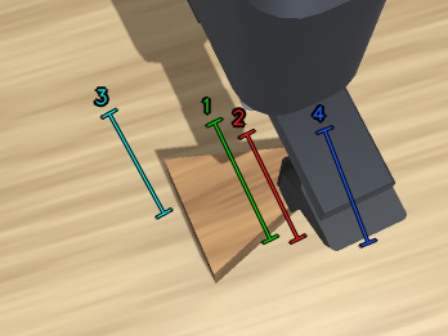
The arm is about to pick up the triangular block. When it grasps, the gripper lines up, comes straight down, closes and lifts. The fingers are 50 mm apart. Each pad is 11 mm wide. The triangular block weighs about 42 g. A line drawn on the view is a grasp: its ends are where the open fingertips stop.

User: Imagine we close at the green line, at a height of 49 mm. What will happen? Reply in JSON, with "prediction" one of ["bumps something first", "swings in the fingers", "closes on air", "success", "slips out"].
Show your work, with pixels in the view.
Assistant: Open fingertips: (214, 122) and (270, 239)
Way in: clear.
Between the pads: nothing. They close 12 mm short of it.
Answer: {"prediction": "closes on air"}
